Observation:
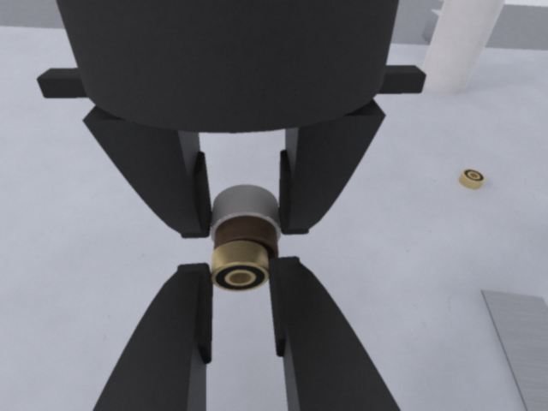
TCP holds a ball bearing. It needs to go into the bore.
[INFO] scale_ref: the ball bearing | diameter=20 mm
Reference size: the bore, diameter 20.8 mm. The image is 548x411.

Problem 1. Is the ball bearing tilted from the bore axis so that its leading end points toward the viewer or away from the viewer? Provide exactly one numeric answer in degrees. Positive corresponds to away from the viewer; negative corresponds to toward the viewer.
-1
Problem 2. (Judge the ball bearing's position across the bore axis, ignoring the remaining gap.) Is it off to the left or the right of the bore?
left
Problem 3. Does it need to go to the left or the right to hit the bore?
right
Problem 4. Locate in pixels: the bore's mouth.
(246, 256)
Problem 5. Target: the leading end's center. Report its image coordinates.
(239, 257)
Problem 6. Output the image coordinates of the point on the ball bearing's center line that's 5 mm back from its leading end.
(240, 269)
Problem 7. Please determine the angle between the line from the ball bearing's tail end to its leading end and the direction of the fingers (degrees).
2°
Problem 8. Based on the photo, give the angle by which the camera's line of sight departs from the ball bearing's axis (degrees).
57°
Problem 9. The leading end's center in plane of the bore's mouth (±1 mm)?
yes
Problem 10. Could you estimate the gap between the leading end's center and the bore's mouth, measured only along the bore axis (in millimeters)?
1 mm
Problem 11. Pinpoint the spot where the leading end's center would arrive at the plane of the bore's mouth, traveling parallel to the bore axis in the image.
(239, 255)
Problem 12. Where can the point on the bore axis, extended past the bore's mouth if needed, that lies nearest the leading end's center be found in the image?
(246, 258)
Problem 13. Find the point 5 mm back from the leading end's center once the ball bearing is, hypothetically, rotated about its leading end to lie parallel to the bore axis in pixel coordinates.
(239, 269)
